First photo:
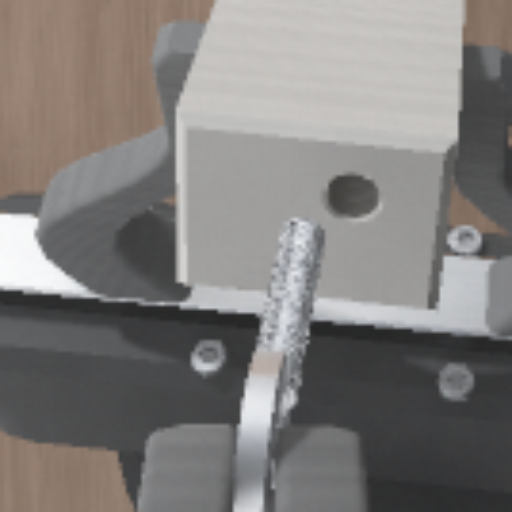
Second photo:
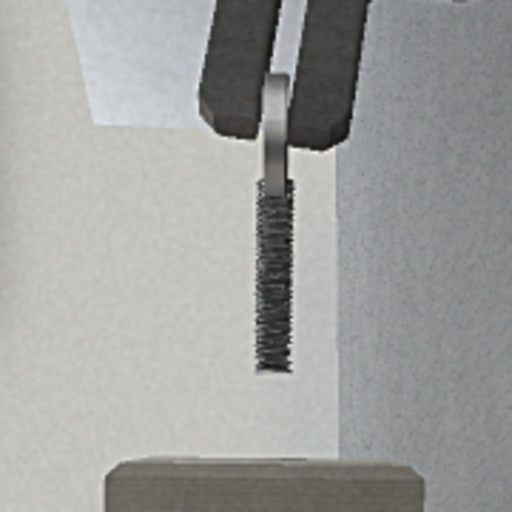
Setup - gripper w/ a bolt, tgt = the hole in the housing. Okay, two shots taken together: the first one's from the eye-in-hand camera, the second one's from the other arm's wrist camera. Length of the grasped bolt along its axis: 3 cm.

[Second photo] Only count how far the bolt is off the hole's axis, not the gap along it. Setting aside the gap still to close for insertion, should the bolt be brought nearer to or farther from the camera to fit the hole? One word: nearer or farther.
nearer

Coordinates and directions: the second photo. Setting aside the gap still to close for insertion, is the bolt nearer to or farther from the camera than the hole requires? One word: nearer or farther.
farther

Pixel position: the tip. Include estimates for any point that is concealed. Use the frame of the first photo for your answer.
(303, 234)

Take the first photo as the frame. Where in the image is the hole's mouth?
(352, 198)

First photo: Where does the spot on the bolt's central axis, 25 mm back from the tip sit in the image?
(259, 456)

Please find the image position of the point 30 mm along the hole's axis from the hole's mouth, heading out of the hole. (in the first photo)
(315, 445)

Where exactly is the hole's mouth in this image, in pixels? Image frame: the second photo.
(309, 460)

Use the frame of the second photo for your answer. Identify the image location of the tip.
(272, 373)

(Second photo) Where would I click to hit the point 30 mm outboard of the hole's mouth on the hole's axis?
(313, 152)

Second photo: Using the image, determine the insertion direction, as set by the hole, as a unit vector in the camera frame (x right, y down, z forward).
[-0.01, 1.00, -0.06]

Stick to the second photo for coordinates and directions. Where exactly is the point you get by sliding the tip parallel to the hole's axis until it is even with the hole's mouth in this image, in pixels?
(271, 459)

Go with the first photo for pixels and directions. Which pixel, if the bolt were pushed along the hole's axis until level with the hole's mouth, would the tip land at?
(314, 176)

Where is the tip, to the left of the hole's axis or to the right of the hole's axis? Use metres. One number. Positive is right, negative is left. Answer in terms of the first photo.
-0.004

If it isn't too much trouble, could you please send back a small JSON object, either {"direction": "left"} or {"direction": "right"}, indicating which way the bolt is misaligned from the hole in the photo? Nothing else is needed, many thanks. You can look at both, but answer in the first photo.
{"direction": "left"}
